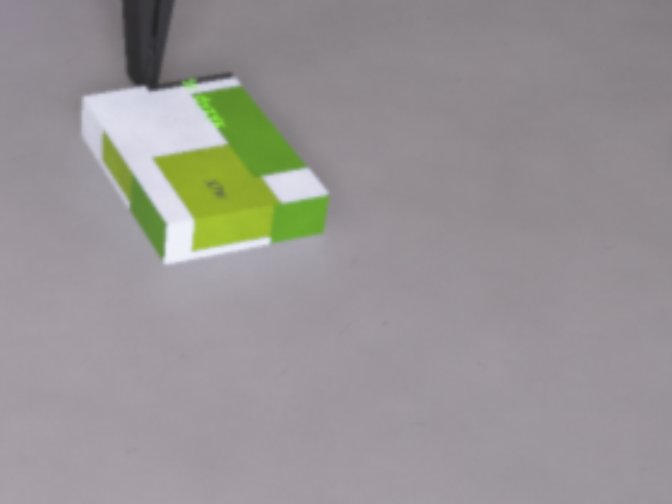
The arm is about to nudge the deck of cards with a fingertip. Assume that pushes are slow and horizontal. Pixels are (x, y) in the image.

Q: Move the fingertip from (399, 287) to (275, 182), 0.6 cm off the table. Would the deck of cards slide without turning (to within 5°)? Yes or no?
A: No
